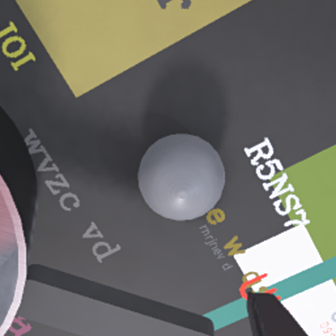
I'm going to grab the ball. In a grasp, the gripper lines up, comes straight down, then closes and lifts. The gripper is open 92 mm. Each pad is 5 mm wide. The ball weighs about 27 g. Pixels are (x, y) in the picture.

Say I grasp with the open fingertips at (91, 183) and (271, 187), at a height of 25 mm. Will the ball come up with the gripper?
Yes
